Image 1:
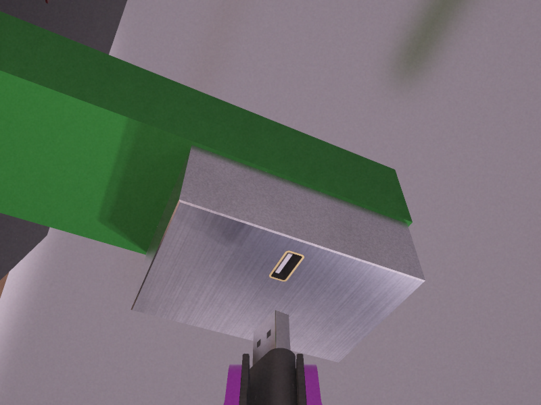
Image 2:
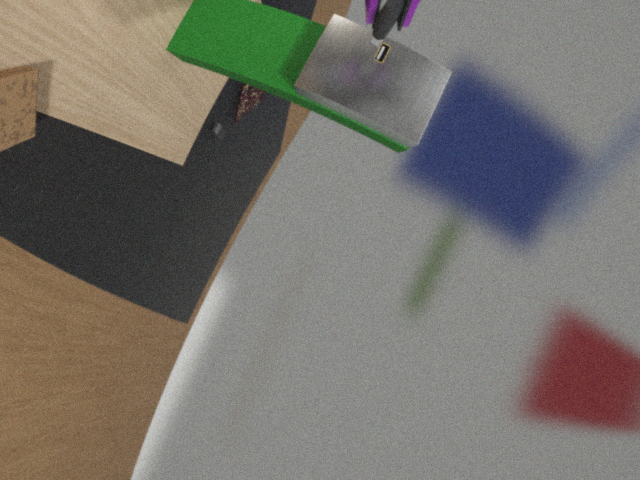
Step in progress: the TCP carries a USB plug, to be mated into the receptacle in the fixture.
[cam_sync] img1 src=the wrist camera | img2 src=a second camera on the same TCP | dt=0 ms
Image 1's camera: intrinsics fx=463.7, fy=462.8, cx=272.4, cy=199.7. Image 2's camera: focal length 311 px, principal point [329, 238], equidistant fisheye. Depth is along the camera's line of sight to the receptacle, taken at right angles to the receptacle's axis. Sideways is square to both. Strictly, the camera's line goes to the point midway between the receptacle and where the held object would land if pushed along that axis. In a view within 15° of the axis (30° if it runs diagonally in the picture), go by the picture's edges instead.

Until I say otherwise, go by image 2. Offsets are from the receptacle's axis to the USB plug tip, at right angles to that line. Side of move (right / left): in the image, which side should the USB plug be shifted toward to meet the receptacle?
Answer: Right
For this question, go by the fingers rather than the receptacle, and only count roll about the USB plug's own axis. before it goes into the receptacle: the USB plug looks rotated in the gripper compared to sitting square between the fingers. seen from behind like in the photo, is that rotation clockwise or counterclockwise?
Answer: clockwise
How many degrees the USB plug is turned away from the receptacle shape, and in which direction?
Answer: 6° clockwise
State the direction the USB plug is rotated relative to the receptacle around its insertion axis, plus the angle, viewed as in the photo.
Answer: clockwise, 6°
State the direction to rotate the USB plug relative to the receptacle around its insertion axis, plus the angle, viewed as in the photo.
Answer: counterclockwise, 6°
